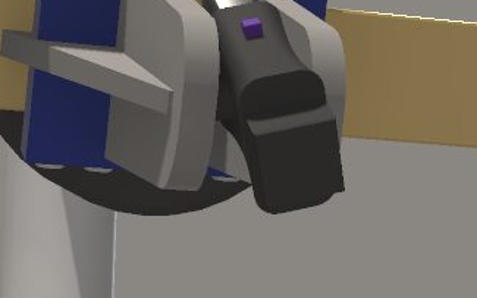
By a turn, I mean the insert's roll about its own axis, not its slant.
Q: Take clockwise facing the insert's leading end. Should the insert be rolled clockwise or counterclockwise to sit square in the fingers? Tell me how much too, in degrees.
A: Clockwise, 16.6 degrees
